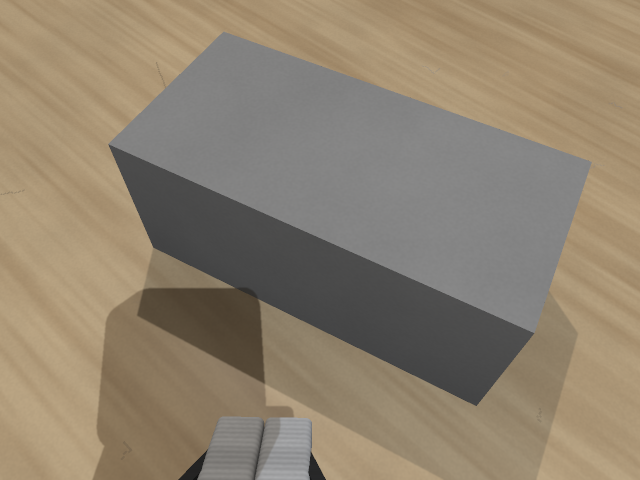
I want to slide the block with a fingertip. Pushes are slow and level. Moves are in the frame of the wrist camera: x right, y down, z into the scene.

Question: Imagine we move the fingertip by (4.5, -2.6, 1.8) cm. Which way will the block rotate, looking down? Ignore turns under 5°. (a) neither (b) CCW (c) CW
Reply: b
